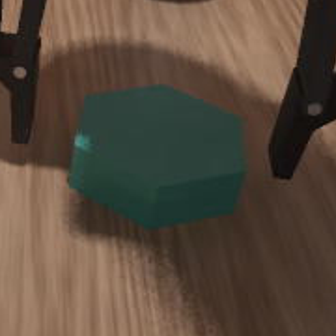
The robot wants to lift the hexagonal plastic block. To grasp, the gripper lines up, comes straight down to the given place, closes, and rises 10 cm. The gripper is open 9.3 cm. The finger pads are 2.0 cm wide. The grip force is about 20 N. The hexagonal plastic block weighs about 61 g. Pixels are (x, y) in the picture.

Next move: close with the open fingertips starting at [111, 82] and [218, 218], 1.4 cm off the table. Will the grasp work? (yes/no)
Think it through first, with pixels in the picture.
Way in: clear.
The fingers overlap it by 0.6 cm from their tips.
Width at the pads: 6.3 cm
Once gripped, the pads press on it head-on.
Weight: about 61 g
Center of mass: [156, 151], 0.1 cm horizontally from the middle of where it's gripped
The pads can hold that.
Answer: yes
